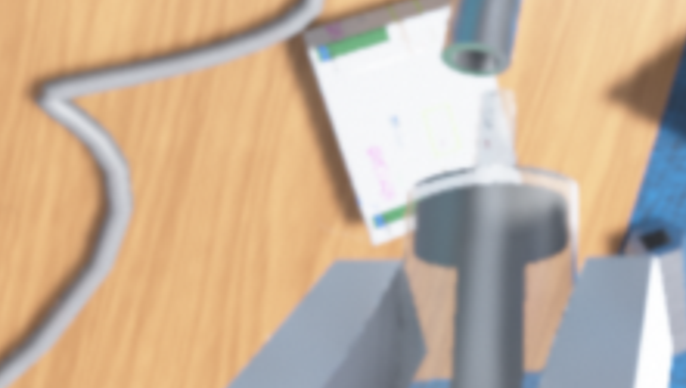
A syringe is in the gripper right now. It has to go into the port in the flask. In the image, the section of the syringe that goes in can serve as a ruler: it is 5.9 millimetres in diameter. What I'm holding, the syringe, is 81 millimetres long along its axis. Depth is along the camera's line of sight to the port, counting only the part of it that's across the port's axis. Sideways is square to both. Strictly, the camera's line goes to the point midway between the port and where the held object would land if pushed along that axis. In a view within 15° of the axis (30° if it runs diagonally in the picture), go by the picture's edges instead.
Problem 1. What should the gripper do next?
Swing the syringe's back end 8° to the left and 4° nearer to the camera, pivoting on its tip. Move the syringe 3.8 mm to the left and 4.3 mm nearer to the camera. Then guide it straight in.
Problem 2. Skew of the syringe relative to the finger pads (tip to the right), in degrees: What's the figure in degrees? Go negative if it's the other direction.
-8
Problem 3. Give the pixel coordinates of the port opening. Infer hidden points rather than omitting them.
(475, 60)
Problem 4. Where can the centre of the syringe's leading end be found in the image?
(497, 94)
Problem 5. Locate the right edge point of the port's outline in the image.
(498, 63)
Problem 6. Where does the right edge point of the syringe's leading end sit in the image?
(514, 94)
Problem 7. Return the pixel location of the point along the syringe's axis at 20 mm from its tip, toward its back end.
(492, 228)
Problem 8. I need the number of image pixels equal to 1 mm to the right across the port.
7.4
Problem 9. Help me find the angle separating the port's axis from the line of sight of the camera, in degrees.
61°
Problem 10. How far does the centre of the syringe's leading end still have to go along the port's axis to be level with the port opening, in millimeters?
2.7 mm
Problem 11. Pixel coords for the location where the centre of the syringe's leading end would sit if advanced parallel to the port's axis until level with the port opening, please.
(500, 78)
